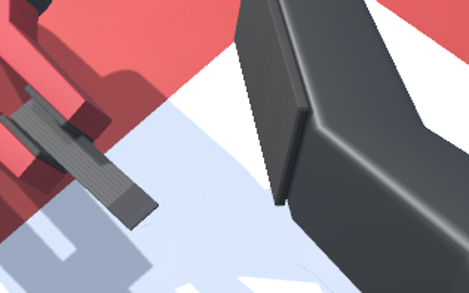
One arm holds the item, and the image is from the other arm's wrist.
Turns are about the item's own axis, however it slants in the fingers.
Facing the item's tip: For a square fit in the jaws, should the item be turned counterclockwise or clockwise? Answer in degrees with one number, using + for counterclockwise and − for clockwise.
20

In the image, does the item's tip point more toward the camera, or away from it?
Toward
